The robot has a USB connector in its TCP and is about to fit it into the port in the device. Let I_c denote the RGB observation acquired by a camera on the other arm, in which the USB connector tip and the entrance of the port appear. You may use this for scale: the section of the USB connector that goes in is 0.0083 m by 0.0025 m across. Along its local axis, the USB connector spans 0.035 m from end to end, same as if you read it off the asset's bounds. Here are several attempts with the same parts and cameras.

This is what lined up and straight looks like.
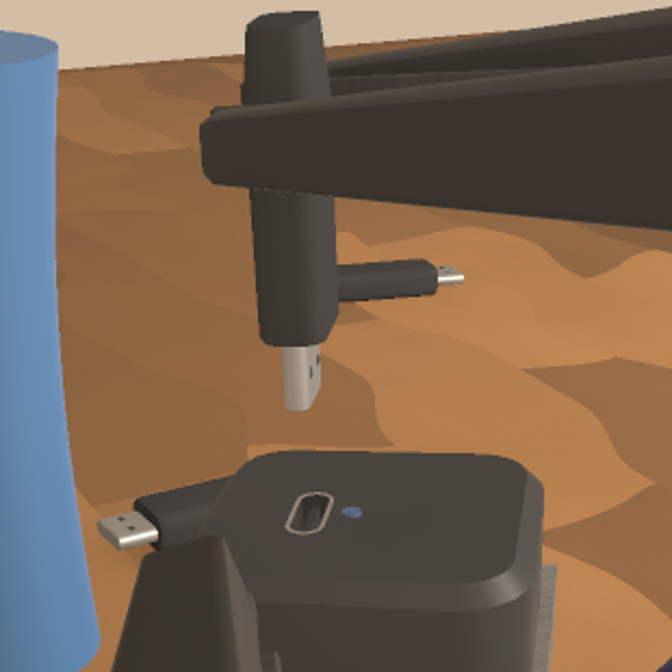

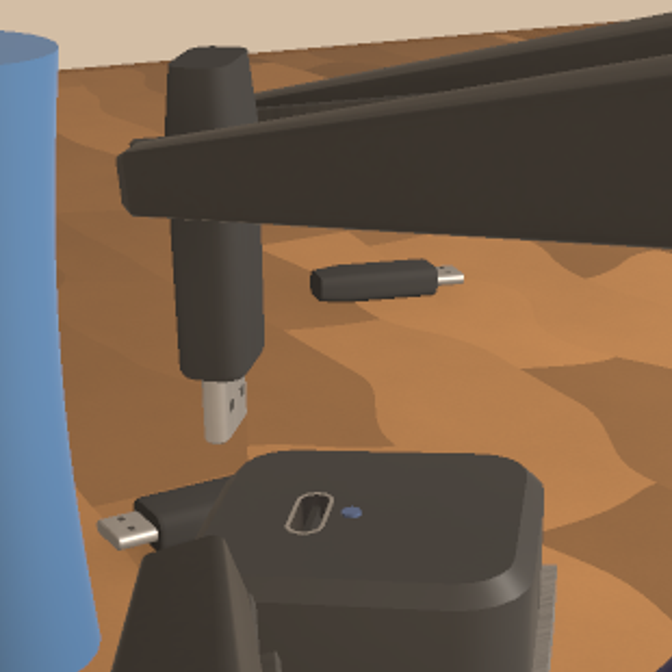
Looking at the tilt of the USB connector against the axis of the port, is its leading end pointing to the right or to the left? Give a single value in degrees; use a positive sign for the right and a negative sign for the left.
-2
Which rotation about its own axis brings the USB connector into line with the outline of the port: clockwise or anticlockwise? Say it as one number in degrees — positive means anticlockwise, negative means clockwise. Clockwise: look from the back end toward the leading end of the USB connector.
3
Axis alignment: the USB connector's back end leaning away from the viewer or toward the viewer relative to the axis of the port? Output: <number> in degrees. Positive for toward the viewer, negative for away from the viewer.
3
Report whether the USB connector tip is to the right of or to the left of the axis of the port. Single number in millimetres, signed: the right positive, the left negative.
-8.0
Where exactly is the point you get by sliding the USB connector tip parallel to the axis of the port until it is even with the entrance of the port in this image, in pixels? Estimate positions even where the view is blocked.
(234,524)
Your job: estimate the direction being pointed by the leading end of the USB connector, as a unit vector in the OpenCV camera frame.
[0.05, 0.82, 0.57]

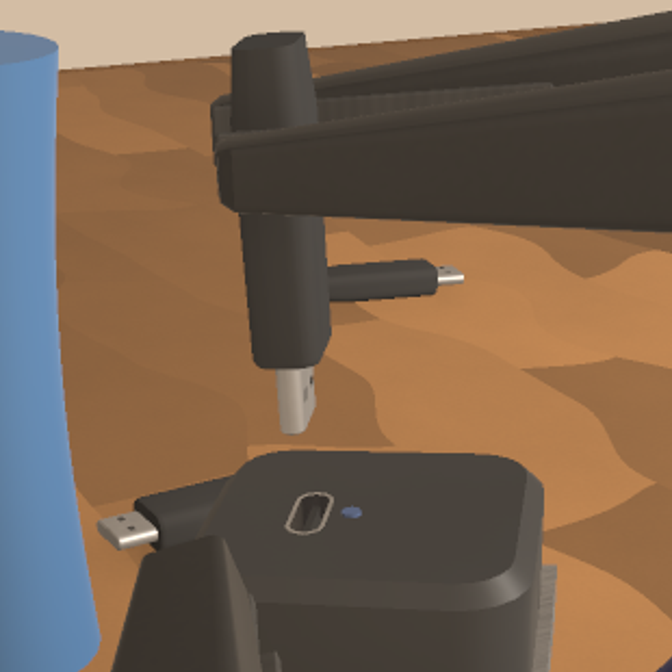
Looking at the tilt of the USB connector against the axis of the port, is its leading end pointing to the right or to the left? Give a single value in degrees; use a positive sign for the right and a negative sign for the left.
1
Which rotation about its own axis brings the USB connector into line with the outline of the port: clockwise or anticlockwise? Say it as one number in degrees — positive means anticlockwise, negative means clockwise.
-1
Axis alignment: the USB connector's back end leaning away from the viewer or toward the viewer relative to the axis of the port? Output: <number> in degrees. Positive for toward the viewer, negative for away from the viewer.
0
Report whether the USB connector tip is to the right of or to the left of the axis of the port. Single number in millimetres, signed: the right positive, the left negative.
-0.7
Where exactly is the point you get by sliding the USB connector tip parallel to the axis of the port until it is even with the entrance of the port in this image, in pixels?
(304,524)
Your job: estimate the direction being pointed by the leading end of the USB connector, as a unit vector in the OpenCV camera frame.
[0.10, 0.85, 0.52]

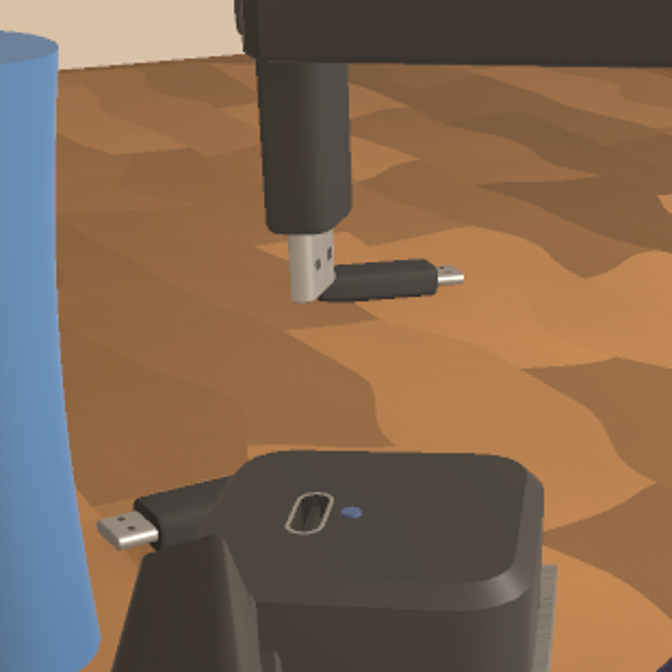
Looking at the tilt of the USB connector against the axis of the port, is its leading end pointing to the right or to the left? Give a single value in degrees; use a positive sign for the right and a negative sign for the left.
0
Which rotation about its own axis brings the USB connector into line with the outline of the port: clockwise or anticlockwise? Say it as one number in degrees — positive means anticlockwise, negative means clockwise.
8
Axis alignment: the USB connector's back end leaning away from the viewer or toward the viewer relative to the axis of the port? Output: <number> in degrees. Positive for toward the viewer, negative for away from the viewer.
0
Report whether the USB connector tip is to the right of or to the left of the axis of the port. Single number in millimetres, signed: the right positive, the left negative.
1.5
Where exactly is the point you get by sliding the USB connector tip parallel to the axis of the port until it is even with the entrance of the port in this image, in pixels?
(323,486)
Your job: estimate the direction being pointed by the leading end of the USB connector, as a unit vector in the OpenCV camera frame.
[0.08, 0.84, 0.53]

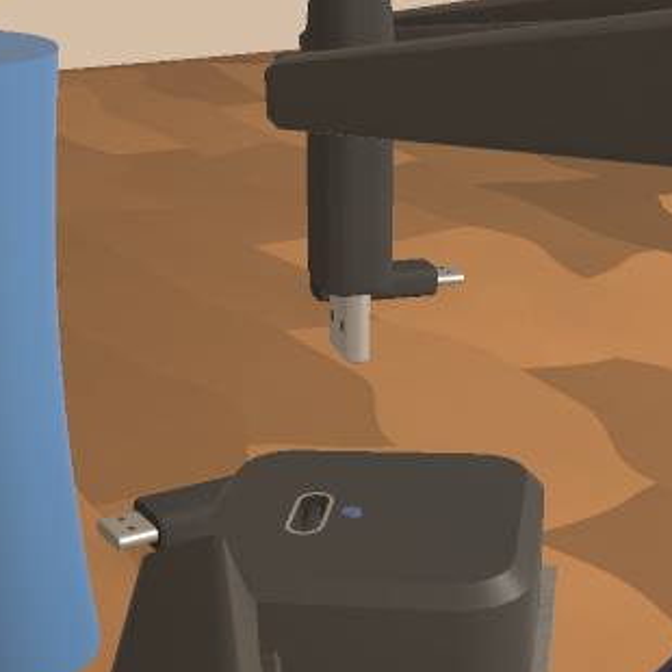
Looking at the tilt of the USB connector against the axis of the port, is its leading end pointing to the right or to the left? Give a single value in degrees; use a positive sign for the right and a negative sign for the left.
-2
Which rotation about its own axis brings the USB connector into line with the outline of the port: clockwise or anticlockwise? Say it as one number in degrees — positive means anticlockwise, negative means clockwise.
-25
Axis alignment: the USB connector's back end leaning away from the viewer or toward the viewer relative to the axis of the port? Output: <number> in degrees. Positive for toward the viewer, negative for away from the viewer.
-2
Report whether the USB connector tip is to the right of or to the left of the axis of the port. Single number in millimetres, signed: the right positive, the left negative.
4.8
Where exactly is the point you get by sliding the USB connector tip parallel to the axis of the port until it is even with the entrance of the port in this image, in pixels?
(354,495)
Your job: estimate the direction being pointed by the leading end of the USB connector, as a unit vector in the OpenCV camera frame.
[0.04, 0.86, 0.50]

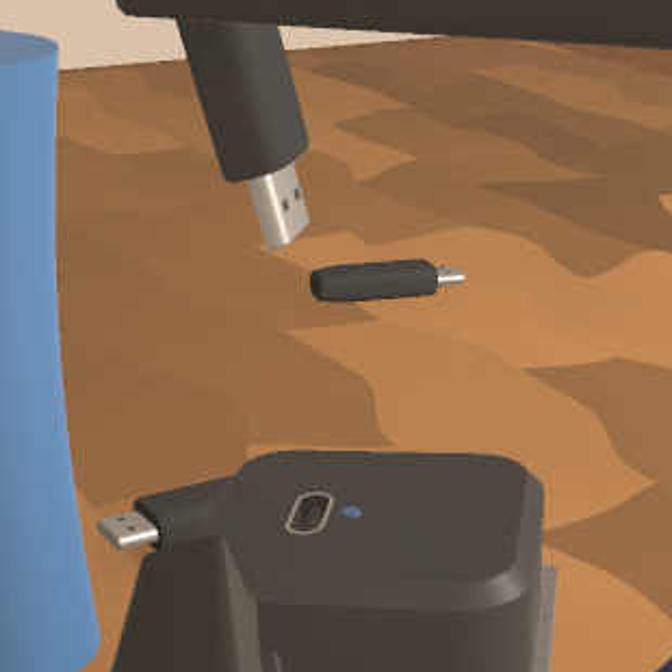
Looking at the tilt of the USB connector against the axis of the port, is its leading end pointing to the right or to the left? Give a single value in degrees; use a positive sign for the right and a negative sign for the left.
13
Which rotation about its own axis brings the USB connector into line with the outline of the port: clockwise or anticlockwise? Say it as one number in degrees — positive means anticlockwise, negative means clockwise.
6
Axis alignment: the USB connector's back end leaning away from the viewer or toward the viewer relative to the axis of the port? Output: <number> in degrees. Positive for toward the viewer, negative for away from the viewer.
-3
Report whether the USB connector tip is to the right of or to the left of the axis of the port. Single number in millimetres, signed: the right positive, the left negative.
-0.6
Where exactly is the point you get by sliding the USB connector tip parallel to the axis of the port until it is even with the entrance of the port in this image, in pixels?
(303,499)
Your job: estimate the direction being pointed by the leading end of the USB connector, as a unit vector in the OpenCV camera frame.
[0.30, 0.83, 0.46]

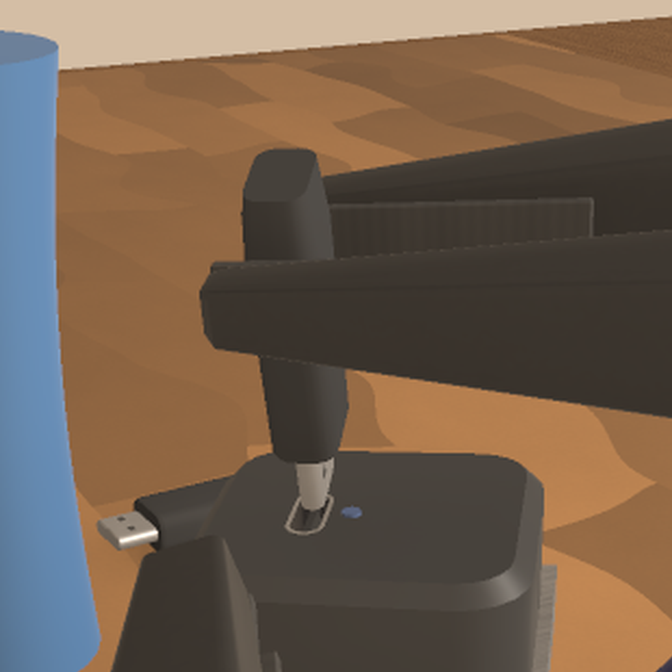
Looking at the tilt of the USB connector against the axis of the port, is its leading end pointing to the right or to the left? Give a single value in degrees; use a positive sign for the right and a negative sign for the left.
3
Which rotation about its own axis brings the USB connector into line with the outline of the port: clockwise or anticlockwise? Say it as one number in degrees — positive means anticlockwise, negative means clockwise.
0
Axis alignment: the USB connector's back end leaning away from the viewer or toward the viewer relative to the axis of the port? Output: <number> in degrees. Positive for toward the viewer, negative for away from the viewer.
16
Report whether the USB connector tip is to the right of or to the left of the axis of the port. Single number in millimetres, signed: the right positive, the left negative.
1.0
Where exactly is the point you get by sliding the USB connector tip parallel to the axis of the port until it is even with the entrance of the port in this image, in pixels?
(319,516)
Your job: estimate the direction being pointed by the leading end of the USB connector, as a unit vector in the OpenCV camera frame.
[0.14, 0.66, 0.74]

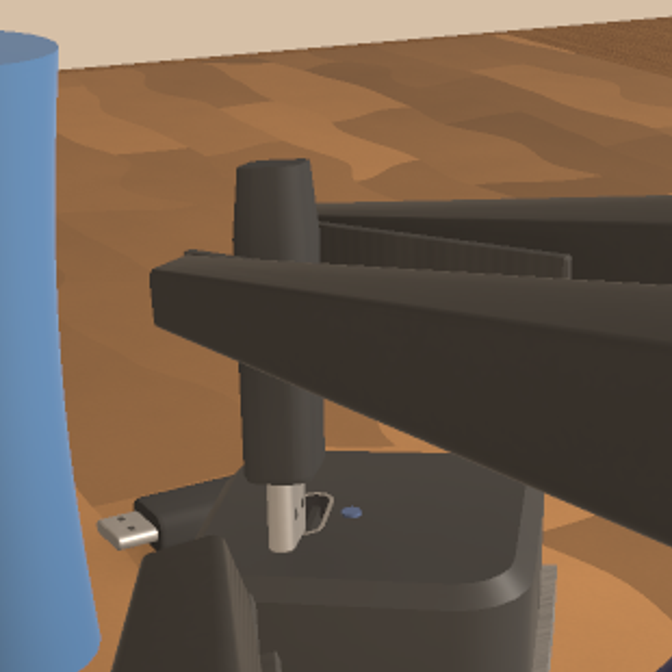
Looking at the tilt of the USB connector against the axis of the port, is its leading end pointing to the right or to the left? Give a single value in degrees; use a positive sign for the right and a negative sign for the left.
-1
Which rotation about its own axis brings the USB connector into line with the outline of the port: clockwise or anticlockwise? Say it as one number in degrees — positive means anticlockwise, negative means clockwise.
-1
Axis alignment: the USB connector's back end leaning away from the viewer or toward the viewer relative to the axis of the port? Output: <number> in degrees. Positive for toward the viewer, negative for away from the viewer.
-8
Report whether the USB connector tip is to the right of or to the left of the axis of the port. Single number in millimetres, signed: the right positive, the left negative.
-2.4
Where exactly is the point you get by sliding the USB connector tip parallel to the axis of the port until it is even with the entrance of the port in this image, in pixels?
(289,561)
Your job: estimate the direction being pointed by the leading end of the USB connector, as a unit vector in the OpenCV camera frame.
[0.05, 0.91, 0.40]
